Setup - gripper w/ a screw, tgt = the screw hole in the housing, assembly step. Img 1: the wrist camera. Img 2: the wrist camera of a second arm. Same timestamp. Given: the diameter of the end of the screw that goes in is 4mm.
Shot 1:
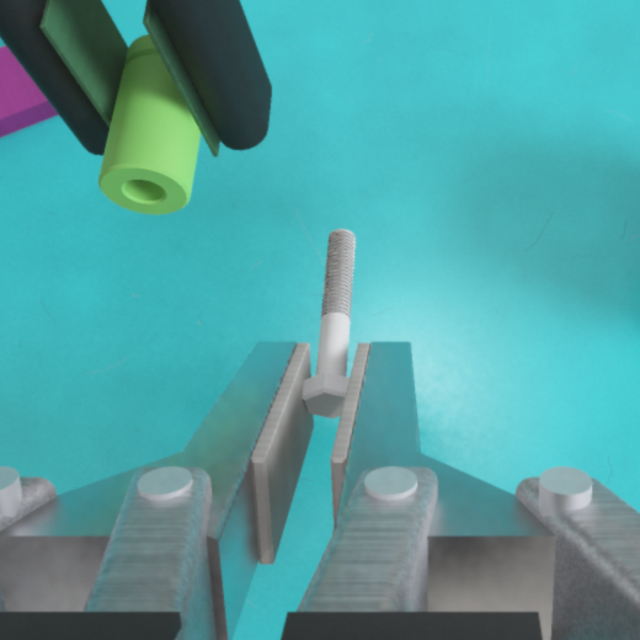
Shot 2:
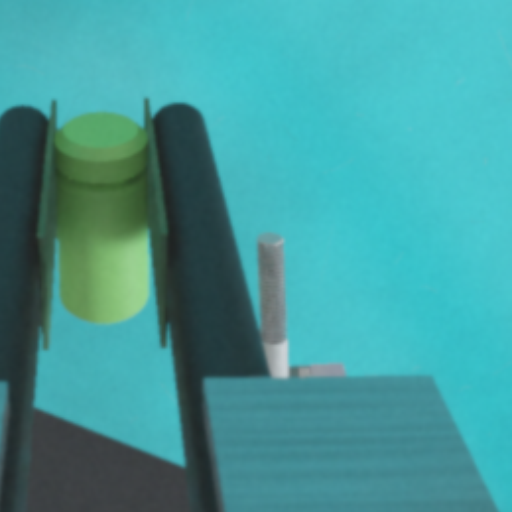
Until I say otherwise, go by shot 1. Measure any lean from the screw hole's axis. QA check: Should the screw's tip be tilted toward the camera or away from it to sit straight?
The tip should be tilted 10.6° toward the camera.
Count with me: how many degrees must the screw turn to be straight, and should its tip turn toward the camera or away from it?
10.6 degrees, toward the camera.
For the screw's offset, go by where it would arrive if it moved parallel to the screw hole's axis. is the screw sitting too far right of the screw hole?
yes
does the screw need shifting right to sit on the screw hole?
no
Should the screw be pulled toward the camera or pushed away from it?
pulled
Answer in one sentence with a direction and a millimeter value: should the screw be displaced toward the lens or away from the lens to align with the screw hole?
It should be displaced 3.8 mm toward the lens.
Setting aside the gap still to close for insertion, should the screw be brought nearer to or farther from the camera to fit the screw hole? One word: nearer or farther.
nearer
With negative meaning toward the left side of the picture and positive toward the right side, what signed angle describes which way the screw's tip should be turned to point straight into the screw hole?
-1.9°
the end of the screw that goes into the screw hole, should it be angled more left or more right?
left
